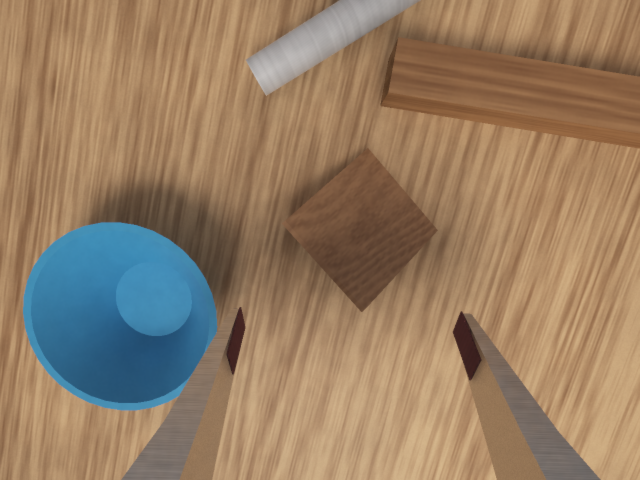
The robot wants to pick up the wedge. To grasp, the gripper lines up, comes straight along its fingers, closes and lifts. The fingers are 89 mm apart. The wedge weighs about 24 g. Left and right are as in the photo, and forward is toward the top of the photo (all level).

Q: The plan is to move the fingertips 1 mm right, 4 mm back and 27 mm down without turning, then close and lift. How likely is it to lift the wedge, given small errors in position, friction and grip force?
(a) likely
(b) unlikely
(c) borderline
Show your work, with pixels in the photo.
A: Open fingertips: (259, 306) and (438, 310)
Their height above the table: 9 mm
Way in: clear.
The fingers overlap it by 4 mm from their tips.
They only catch its edge, so the first finger pushes it aside.
Answer: b

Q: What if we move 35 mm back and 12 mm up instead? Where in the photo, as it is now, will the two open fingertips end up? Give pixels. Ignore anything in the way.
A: (239, 411) and (462, 417)
